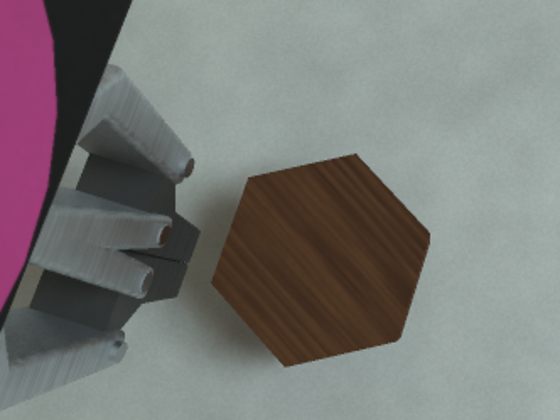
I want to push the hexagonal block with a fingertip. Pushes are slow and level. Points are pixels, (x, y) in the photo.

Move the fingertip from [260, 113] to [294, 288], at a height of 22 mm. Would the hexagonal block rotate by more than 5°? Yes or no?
Yes
